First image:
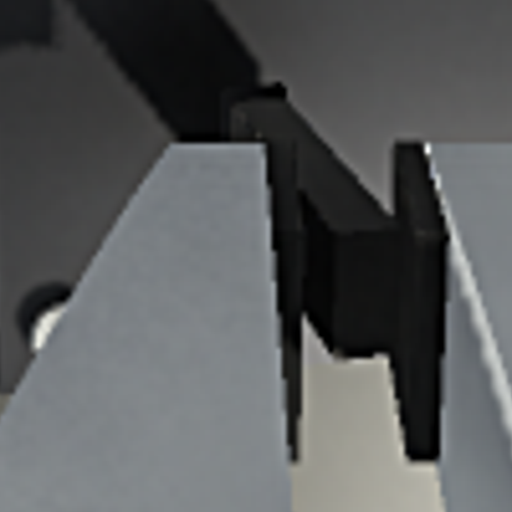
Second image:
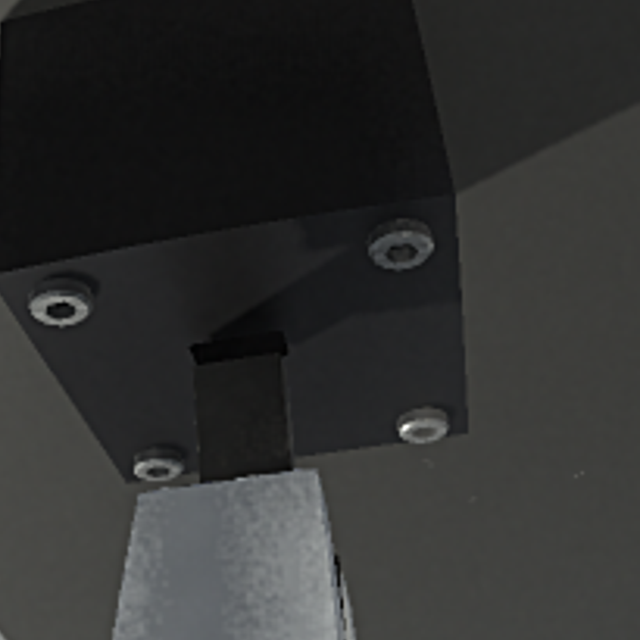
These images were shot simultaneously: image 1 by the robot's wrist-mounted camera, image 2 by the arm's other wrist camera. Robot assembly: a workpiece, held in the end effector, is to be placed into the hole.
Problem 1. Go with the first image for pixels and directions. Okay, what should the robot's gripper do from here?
It's lined up and straight, so guide it straight in.
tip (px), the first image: [258, 156]
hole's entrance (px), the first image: [253, 144]
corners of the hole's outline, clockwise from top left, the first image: [220, 86], [287, 82], [286, 199], [220, 205]
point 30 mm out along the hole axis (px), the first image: [364, 285]
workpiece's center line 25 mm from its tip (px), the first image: [353, 276]
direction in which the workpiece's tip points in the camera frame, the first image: [-0.24, -0.29, 0.93]
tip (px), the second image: [240, 370]
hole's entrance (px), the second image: [239, 350]
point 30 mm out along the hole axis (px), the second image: [262, 620]
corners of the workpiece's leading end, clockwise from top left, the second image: [191, 366], [280, 352], [287, 374], [201, 387]
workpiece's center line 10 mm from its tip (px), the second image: [246, 456]
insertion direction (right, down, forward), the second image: [-0.08, -0.95, 0.32]
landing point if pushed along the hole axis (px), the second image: [238, 349]
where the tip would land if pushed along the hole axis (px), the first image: [250, 145]
